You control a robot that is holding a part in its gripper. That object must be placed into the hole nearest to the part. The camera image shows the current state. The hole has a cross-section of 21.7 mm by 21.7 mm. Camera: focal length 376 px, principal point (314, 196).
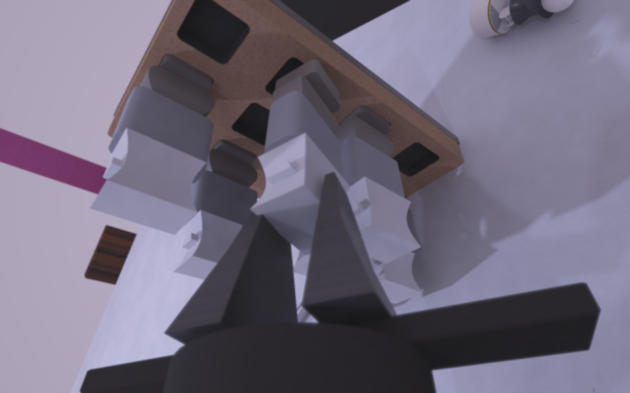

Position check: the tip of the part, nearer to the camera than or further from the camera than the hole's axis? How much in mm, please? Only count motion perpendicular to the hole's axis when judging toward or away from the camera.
2.1 mm nearer
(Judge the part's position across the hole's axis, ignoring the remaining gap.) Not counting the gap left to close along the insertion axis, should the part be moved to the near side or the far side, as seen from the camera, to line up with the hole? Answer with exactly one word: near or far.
far
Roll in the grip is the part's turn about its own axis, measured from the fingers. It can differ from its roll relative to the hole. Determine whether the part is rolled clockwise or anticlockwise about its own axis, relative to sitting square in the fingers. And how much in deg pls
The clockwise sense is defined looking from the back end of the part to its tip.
9° anticlockwise
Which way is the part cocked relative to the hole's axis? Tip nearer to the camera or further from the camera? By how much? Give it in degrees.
6° further
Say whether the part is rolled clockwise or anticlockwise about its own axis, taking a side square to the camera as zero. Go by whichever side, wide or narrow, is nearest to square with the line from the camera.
anticlockwise
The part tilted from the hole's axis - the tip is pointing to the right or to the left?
right
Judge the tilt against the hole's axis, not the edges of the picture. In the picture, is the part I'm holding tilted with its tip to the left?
No
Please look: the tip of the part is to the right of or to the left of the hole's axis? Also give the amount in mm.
4.8 mm right
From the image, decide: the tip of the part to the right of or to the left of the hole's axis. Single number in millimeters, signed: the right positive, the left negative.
4.8
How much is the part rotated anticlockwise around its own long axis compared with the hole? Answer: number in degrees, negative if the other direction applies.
-18
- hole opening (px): (297, 85)
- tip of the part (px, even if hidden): (308, 87)
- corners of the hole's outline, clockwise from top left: (292, 55), (331, 82), (301, 111), (263, 89)
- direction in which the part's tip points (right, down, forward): [0.00, -0.74, 0.67]
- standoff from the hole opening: 3.9 mm
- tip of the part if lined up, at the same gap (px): (297, 91)
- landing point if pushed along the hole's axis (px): (307, 81)
